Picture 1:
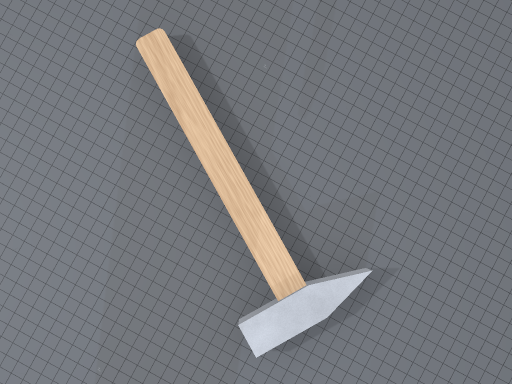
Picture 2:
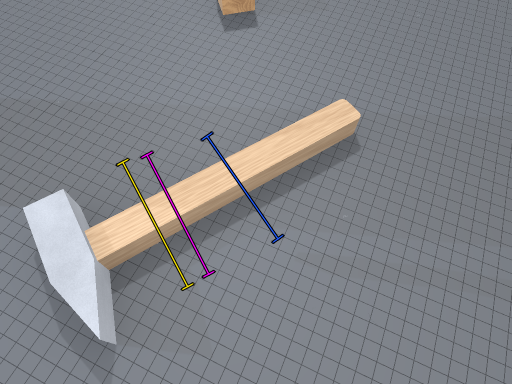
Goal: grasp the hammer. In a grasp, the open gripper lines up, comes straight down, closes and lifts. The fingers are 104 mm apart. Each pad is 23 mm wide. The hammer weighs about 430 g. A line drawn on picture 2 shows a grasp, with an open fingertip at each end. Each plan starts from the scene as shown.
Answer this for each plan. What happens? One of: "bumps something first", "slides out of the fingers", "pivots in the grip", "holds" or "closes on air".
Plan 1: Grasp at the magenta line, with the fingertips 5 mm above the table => holds
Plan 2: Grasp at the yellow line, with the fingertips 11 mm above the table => holds
